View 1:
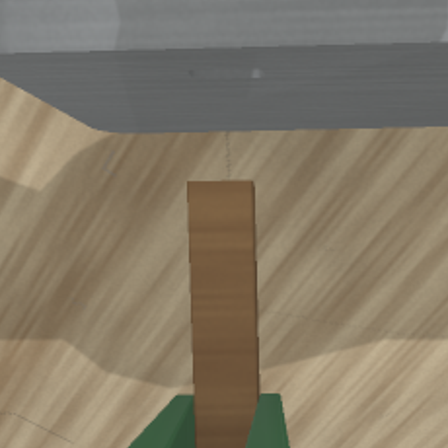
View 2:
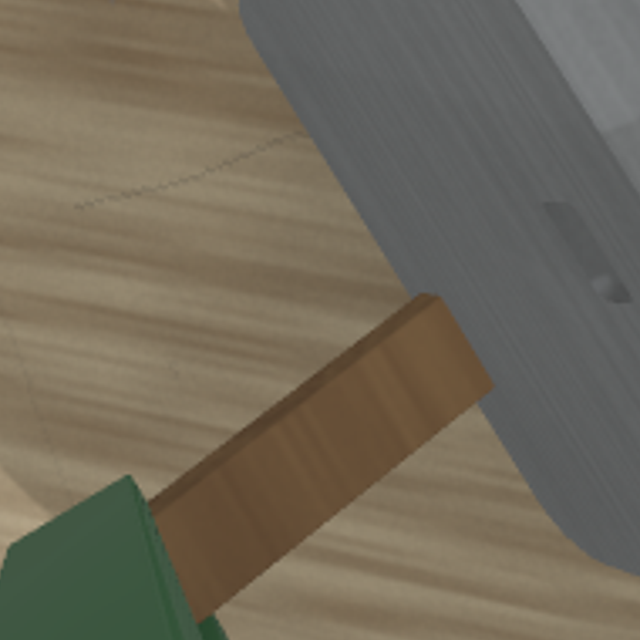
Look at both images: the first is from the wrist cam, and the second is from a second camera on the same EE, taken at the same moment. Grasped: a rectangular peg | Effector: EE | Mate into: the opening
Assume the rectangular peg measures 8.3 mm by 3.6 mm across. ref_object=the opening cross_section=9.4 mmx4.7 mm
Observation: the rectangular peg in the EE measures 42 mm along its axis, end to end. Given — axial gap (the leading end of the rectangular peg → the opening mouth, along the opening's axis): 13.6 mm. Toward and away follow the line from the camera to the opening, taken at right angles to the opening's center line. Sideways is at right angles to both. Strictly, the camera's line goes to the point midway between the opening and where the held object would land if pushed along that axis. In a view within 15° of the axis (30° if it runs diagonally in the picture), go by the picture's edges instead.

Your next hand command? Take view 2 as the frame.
Turn the rectangular peg 3° anticlockwise, as seen from its back end. Move the rectangular peg 0.8 mm toward the bottom of the picture and 0.8 mm away from the viewer. Then guide it straight in.
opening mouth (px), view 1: (226, 73)
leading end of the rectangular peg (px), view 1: (221, 182)
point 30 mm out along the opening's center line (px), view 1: (233, 312)
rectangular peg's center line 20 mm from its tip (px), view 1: (225, 339)
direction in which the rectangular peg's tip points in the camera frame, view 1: [-0.02, -1.00, -0.09]
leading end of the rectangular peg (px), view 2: (457, 339)
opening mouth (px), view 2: (587, 252)
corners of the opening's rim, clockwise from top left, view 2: (539, 201), (571, 201), (636, 304), (602, 301)
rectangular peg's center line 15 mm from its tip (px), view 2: (308, 456)
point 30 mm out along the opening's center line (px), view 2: (298, 478)
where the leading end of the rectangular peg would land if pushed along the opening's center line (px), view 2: (583, 241)
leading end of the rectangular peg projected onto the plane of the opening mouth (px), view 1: (217, 73)
